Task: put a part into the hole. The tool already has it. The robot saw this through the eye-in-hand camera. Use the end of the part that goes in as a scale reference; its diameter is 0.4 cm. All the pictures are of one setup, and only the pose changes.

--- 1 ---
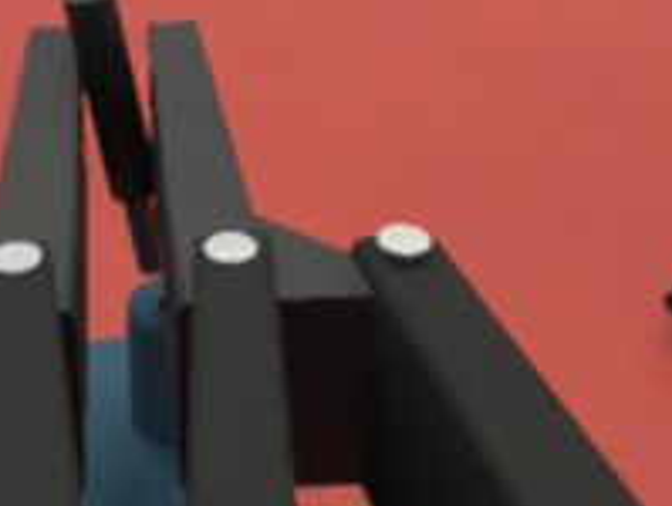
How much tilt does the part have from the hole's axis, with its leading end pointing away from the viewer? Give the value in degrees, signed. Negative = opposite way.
0.0
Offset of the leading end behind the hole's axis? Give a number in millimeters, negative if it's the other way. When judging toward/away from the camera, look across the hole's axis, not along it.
0
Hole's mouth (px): [174, 301]

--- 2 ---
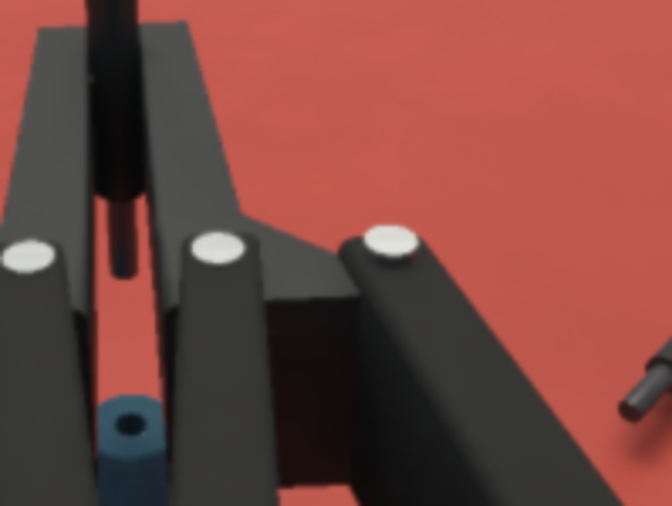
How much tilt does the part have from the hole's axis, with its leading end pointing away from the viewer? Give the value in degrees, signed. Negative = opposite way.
-3.1
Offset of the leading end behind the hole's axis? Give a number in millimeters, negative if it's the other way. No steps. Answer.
+3
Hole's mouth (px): [131, 423]

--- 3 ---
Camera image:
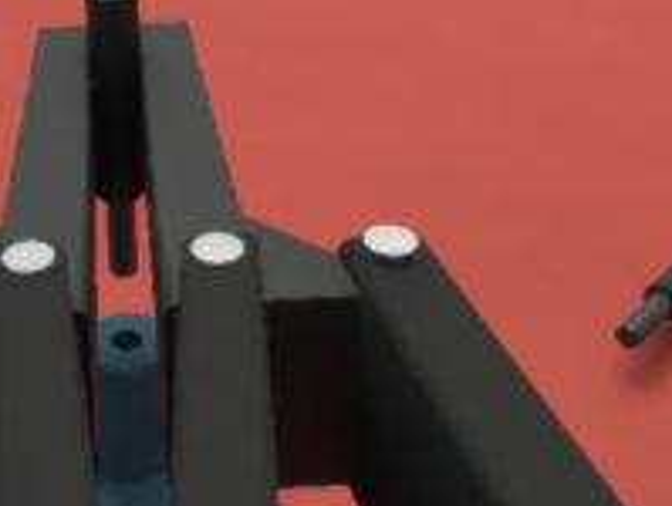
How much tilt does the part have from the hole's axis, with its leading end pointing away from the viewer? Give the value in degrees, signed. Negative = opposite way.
0.0
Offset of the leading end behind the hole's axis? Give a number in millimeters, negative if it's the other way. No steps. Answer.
0
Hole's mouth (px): [126, 339]

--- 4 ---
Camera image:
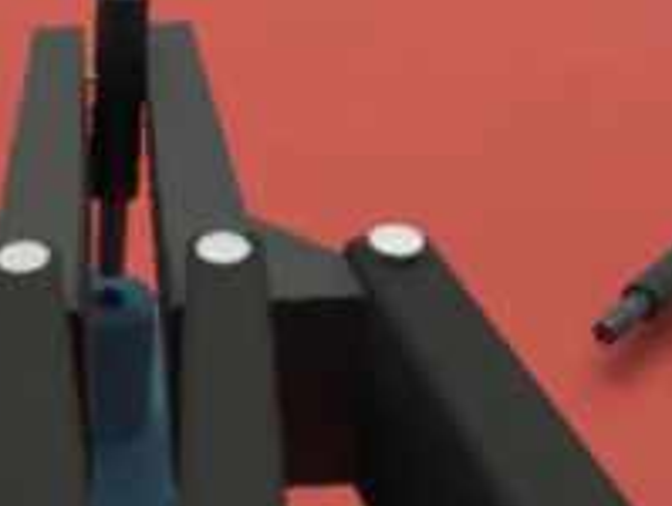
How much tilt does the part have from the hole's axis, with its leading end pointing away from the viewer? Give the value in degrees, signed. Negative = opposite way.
-0.4
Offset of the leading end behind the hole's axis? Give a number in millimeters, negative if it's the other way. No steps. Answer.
0
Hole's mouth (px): [109, 297]

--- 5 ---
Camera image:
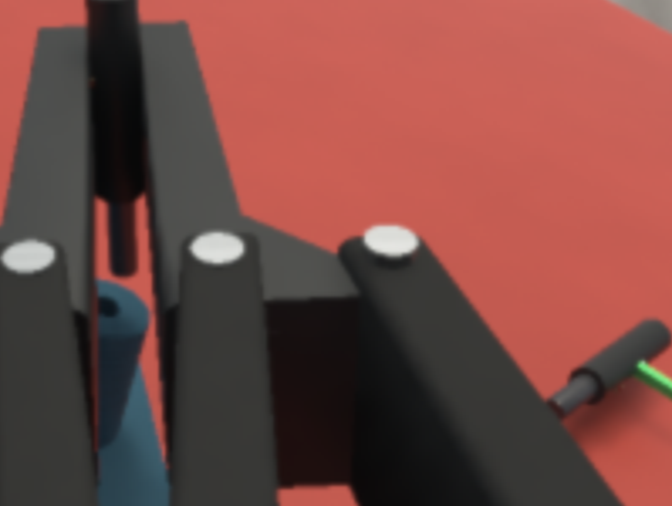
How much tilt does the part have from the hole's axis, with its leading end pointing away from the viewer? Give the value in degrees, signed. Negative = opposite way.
+3.2
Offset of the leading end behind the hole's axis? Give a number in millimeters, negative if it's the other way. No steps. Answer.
0
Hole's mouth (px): [104, 305]

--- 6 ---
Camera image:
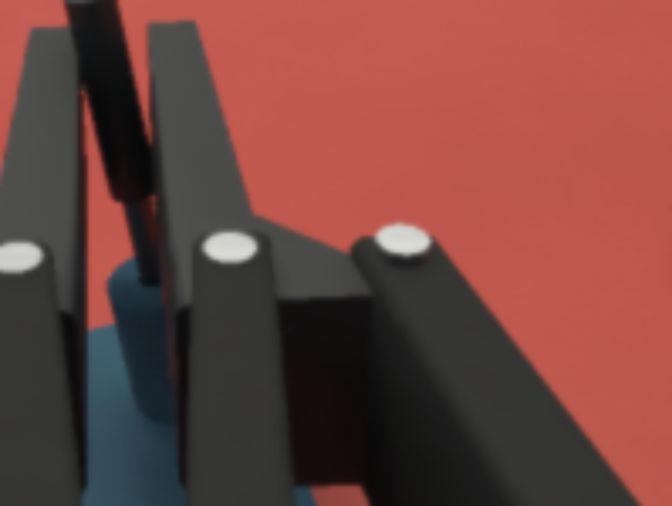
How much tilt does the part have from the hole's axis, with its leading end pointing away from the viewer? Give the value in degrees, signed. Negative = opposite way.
0.0
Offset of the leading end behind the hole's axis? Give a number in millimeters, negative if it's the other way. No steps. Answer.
0
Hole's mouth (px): [153, 276]

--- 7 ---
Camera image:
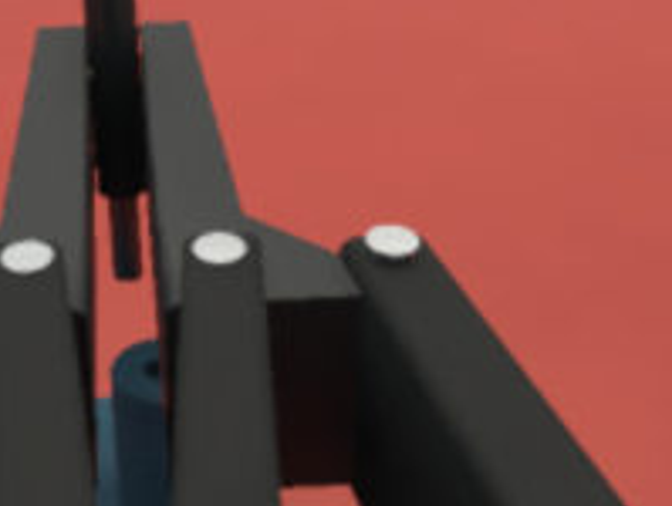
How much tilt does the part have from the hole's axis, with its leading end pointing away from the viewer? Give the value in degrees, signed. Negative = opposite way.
-7.3
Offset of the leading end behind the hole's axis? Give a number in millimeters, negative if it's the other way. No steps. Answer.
+10
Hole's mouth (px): [161, 367]

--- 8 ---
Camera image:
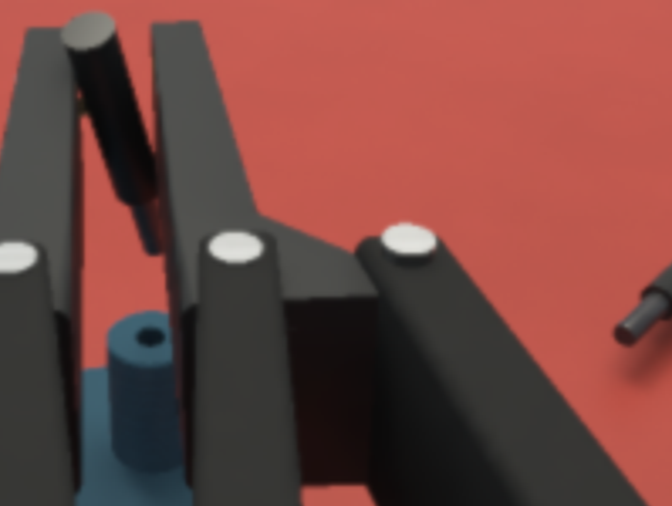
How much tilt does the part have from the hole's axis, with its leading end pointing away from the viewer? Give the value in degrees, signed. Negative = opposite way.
+17.1
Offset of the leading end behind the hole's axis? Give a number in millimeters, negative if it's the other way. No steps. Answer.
-2
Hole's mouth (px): [150, 336]
